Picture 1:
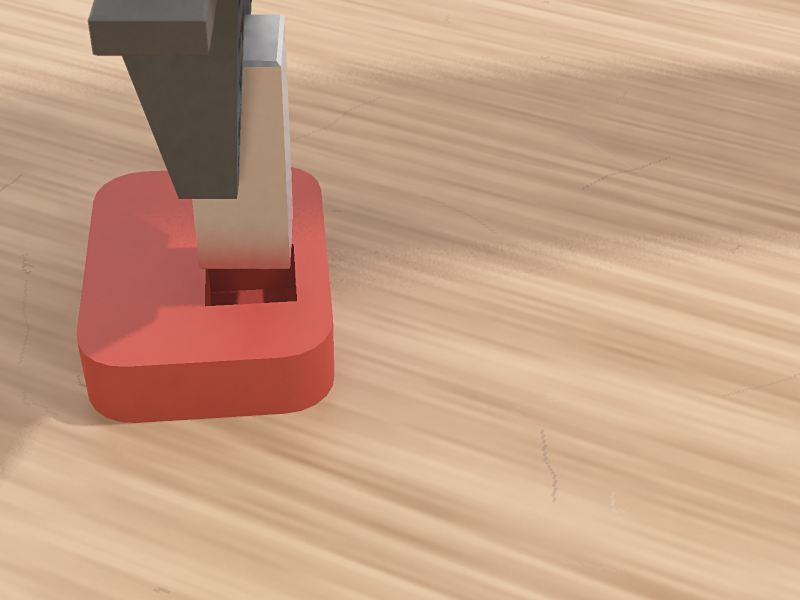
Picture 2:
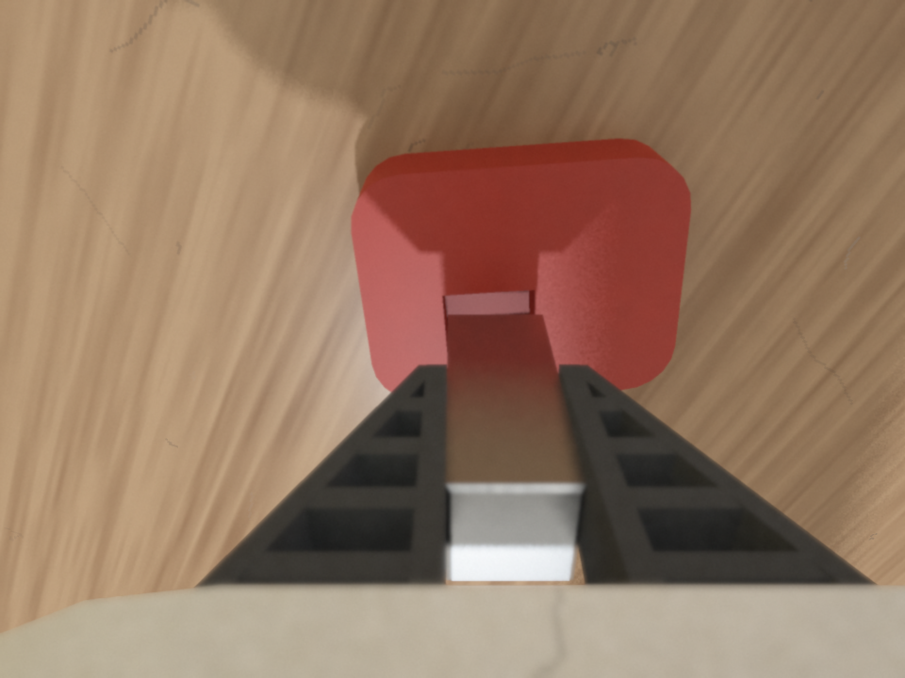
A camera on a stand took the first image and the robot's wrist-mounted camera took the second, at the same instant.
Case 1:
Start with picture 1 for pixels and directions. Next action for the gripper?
Turn the gripped square peg 4° counterclockwise, as seen from its tail end. Then guide it straight in.

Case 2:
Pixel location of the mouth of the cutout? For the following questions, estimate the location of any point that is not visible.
(250, 274)

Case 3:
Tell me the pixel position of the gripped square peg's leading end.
(247, 243)

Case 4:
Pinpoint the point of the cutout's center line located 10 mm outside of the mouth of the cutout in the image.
(247, 236)

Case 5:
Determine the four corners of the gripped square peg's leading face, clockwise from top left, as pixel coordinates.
(210, 218), (289, 218), (286, 268), (204, 269)

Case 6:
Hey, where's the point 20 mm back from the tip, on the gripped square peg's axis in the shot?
(241, 162)

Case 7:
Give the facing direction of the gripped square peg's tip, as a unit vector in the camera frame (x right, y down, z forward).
[-0.02, 0.75, 0.66]

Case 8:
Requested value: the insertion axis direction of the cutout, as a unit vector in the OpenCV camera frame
[-0.01, 0.75, 0.66]

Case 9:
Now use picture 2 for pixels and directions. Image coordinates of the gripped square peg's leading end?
(493, 353)

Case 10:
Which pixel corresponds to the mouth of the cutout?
(490, 333)

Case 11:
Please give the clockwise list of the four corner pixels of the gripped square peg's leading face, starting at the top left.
(452, 316), (537, 316), (532, 387), (452, 387)

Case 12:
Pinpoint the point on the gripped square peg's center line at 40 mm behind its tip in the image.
(509, 499)

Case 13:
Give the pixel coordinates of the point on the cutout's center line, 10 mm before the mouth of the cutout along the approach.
(493, 358)

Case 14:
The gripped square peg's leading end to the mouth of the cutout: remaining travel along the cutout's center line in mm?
8.1 mm

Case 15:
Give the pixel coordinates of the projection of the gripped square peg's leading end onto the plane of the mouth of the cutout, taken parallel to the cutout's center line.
(491, 333)

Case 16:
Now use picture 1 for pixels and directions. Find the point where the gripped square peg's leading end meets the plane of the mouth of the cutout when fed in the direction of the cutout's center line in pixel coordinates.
(250, 273)
